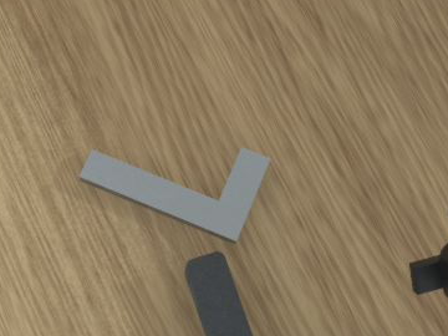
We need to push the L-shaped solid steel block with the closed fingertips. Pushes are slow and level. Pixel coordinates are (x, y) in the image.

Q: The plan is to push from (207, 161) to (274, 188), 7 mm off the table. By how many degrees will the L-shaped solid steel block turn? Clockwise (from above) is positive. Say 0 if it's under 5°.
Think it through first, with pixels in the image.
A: In the image, it goes mostly right.
The center of mass is at (184, 192).
The push's line passes above the center of mass.
Pushing right, above the center of mass, turns it clockwise.
Answer: 20
